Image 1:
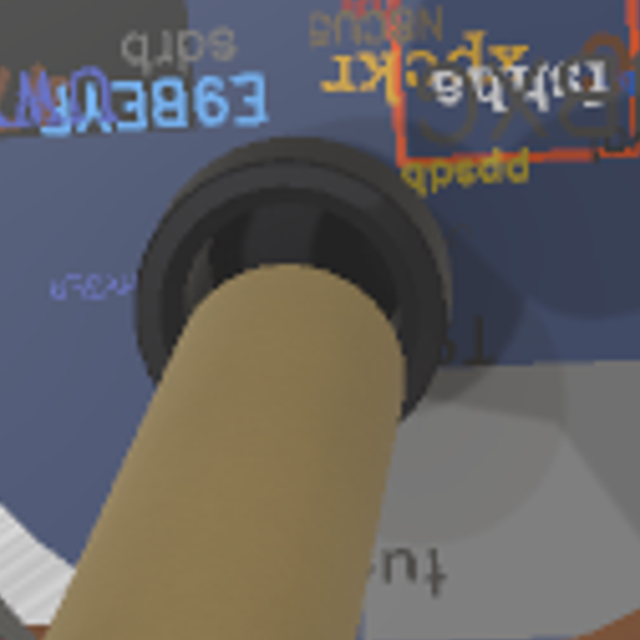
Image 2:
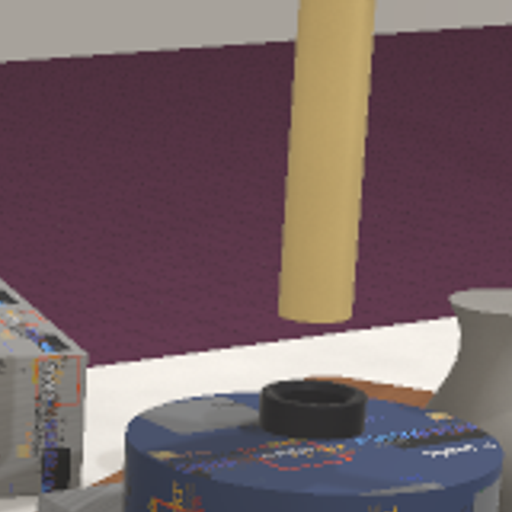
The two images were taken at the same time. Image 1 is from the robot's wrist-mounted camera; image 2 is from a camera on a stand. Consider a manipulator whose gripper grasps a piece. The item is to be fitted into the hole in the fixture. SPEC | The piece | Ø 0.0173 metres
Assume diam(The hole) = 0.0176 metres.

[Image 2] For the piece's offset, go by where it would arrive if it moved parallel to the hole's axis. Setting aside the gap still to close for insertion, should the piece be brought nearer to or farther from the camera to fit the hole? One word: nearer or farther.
farther
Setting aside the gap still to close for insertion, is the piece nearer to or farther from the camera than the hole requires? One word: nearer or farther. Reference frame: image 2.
nearer
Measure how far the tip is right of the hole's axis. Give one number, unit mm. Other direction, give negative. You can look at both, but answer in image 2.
-1.2
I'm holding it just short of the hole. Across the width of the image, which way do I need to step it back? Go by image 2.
To the right.
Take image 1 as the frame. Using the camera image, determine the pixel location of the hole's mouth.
[288, 316]
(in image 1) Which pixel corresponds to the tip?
[289, 378]
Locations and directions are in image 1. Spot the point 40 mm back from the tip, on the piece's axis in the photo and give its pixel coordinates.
[230, 564]
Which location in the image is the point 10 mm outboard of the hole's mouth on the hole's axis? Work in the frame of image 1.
[276, 351]
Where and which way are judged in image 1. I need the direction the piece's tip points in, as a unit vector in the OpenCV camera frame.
[0.09, -0.41, 0.91]
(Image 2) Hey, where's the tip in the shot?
[314, 314]
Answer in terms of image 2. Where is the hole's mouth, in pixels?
[313, 392]
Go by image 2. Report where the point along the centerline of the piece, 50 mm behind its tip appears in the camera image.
[329, 106]
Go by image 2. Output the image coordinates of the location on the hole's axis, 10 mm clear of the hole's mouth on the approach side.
[316, 352]
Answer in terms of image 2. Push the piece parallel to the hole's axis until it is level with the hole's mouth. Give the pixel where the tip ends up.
[308, 394]
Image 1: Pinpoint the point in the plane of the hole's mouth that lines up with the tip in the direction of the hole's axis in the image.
[313, 308]
